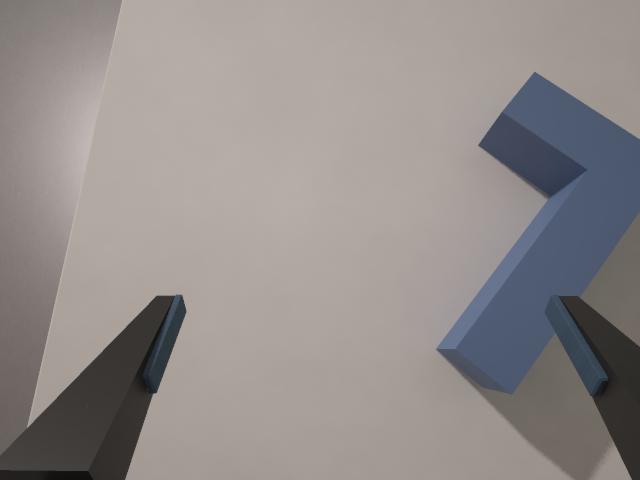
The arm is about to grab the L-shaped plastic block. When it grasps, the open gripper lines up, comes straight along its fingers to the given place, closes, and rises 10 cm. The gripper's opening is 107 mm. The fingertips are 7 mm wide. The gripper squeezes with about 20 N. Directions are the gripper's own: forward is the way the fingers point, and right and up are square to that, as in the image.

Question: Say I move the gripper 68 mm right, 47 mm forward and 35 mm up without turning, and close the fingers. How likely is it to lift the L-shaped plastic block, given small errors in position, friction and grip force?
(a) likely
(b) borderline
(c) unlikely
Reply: c

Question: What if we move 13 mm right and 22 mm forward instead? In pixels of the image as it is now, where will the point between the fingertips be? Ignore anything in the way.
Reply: [398, 256]

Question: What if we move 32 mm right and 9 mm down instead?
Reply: [467, 324]
